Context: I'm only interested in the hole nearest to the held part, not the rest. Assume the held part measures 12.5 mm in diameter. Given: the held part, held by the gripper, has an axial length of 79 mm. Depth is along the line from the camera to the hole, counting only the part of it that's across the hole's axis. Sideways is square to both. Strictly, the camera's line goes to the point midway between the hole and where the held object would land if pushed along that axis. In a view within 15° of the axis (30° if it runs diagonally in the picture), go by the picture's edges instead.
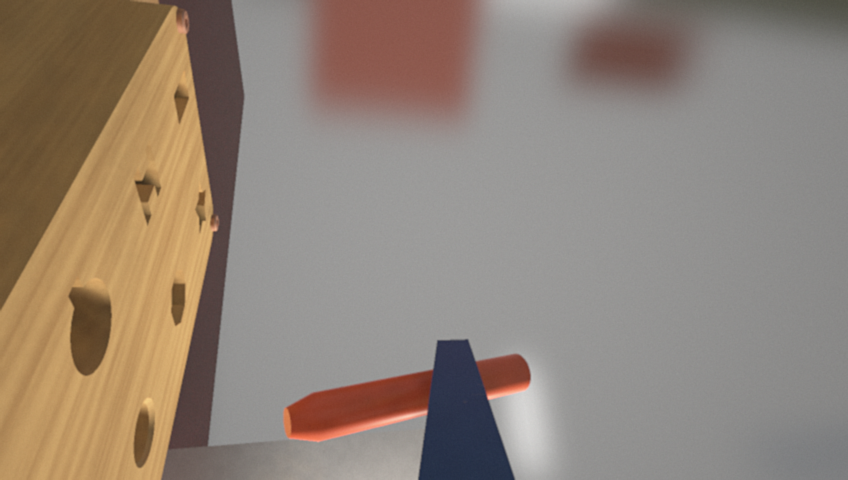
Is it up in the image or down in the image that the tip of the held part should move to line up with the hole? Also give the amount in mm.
Up, 0.2 mm
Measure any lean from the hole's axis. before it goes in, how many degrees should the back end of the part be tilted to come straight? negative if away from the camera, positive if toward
+15°
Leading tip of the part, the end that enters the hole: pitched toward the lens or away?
Toward the lens
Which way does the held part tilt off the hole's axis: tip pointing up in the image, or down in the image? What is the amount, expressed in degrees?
Down, 8 deg
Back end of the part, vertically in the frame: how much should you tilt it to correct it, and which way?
8°, down
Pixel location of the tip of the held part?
(287, 422)
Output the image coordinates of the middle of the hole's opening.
(144, 432)
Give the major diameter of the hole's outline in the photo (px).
61 px
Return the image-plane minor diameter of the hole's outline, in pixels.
17 px
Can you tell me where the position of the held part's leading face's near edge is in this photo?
(290, 421)
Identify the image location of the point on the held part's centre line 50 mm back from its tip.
(448, 387)
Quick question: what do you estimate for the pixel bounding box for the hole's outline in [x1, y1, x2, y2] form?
[135, 402, 153, 463]
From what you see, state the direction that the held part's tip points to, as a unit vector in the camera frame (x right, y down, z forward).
[-0.86, 0.02, -0.51]
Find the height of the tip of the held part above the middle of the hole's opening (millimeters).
33.2 mm
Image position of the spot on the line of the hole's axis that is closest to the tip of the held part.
(287, 421)
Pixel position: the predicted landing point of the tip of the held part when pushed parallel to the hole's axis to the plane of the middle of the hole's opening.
(144, 433)
